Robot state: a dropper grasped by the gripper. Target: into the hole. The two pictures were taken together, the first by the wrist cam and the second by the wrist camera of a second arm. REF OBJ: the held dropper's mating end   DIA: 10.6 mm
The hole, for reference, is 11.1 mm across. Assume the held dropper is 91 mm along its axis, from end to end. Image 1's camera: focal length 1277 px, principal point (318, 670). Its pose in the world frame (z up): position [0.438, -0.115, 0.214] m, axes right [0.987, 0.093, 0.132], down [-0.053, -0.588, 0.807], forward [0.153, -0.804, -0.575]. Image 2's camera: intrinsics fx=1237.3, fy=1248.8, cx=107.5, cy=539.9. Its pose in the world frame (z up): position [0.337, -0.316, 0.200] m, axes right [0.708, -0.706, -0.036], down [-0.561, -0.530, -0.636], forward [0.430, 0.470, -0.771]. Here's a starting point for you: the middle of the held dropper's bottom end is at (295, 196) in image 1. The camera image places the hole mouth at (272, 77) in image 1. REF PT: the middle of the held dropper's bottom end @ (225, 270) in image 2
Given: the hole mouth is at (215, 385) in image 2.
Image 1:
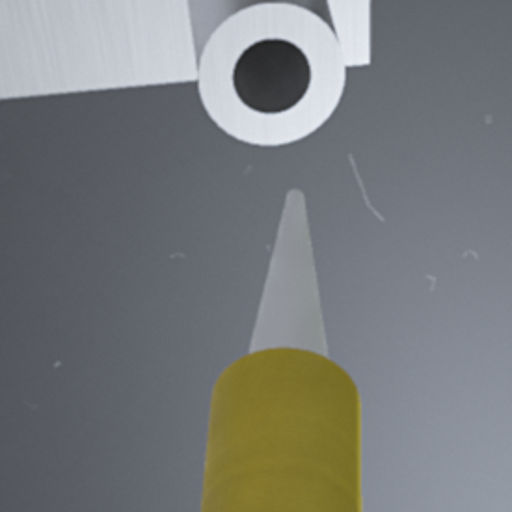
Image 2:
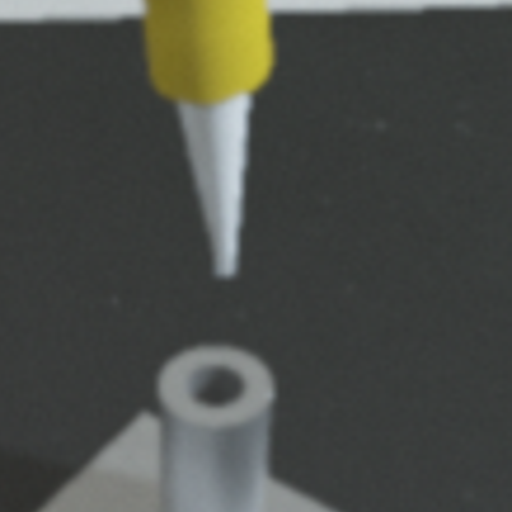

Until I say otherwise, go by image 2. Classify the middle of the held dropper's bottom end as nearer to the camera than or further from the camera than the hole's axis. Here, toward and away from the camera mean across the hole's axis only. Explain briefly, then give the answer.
Image 2: tip at (225, 270), hole at (215, 385)
Image 1: tip at (295, 196), hole at (272, 77)
Let g be the gap along the axis, d the offset away from image 2's camera, and s the offset to the right in image 2
s ≈ 0.9 mm
In image 2 it looks 18.7 mm out along the axis: 0.73 g + 0.69 d = 18.7
In image 1 it looks -0.2 mm across the axis (right is positive): 0.9 d + 0.43 s = -0.2
Solving: g = 26.2 mm, d = -0.7 mm
Final answer: Nearer
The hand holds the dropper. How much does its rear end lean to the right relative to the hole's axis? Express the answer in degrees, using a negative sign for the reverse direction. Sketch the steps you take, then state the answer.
Tip at (225, 270)
30 mm back along its center line: (214, 119)
If it were straight, that would be at (233, 104)
The difference has a component of 18.7 px to the left
At about 6.9 px/mm, that's 18.7 / 6.9 = 2.7 mm
Its rear end leans asin(2.7 / 30) = 5° that way, so its tip points to the right
Final answer: -5
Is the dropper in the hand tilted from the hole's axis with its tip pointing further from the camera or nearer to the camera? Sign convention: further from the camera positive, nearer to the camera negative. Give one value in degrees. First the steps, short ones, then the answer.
If it were straight, the dropper would be seen about 52° from end-on
It's seen about 45° from end-on
Its rear end leans 52 - 45 = 7° nearer to the camera, so its tip points further from the camera
Final answer: 7
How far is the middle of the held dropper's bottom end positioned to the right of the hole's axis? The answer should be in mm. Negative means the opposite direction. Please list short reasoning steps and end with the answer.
Tip at (225, 270), hole at (215, 385)
Gap along the axis ≈ 26.3 mm
Pushed straight in, it lands at (220, 388)
Its miss has a component of 5.0 px to the right
Scale that way ≈ 5.53 px/mm
Offset = 5.0 / 5.53 = 0.9 mm
Final answer: 0.9
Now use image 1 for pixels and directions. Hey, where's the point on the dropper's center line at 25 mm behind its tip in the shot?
(289, 323)
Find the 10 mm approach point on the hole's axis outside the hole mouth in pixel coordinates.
(280, 117)
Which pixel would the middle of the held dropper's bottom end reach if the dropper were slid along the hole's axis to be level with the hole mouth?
(272, 84)
